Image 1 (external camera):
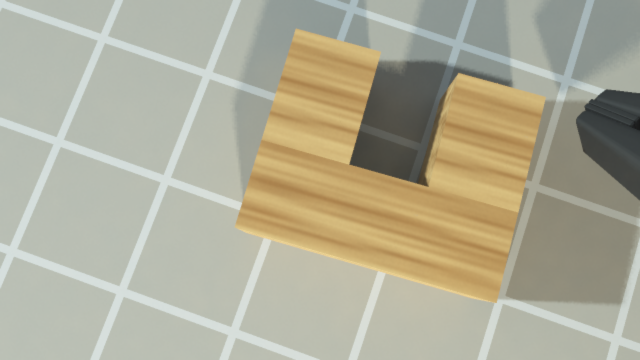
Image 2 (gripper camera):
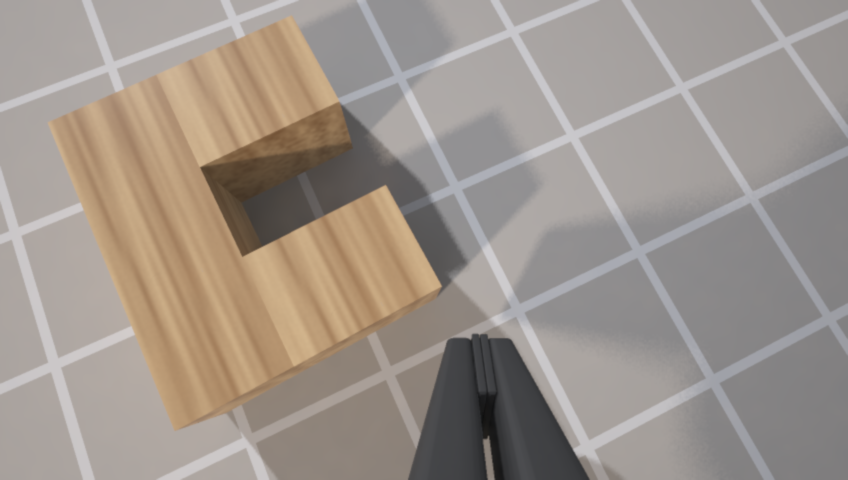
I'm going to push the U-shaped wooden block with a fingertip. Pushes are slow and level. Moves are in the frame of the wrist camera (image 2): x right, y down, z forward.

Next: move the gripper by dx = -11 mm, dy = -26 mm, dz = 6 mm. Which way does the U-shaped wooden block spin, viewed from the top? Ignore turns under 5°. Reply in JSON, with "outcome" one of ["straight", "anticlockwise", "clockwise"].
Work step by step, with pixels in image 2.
The push goes from (476, 357) to (424, 239).
In image 2, it goes mostly up.
The center of mass is at (247, 223). Projected to the push's height, it's at (239, 217).
The push's line passes right of the center of mass.
Pushing up, right of the center of mass, turns it counterclockwise.
Answer: {"outcome": "anticlockwise"}

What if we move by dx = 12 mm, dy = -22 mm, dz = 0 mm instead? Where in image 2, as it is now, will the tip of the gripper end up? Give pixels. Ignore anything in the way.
(529, 258)

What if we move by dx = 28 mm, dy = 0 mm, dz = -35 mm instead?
(688, 414)

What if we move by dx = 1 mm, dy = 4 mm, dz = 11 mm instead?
(477, 364)
